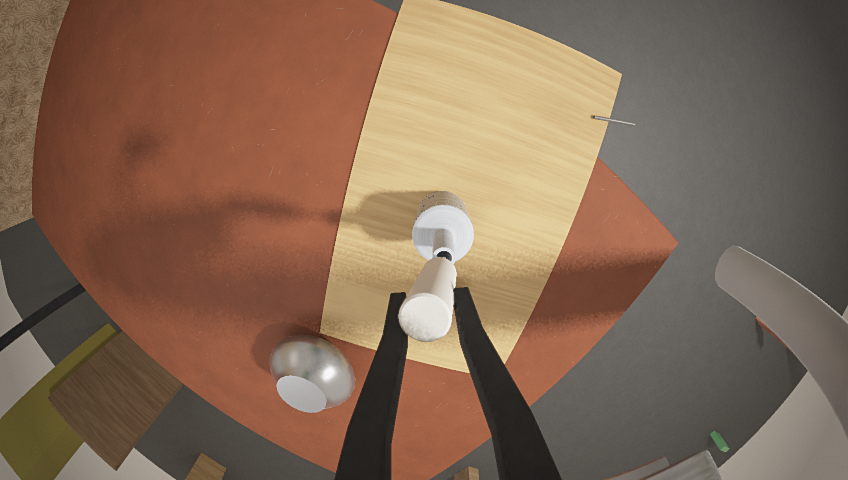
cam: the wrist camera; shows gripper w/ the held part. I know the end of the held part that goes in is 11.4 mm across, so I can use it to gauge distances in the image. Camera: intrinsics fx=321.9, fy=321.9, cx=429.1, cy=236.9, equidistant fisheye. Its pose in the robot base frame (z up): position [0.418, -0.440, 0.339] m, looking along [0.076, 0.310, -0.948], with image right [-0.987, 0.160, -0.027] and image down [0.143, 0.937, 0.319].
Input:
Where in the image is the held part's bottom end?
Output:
[444, 258]

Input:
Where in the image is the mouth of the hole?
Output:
[443, 258]

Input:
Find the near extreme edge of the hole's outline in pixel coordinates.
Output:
[443, 250]

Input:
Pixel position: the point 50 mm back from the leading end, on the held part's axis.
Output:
[438, 275]

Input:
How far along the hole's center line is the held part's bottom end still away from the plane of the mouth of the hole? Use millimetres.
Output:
0.4 mm

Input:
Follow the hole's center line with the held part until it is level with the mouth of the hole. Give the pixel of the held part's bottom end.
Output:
[443, 258]

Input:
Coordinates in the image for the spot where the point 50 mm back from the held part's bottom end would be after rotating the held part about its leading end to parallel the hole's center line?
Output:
[445, 291]

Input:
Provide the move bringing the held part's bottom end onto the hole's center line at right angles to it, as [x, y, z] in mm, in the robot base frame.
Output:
[0.1, 0.0, 0.0]

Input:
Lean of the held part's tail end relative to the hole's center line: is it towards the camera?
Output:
Yes

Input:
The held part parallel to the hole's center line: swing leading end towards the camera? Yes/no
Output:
Yes

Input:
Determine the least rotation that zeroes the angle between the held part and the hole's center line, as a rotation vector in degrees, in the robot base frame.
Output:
[-11, -3, 0]

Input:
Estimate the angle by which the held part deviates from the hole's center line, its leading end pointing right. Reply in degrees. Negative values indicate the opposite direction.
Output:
+4

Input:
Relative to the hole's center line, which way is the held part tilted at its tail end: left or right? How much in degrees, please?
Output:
Left, 4°

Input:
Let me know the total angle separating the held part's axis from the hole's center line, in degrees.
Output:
12°
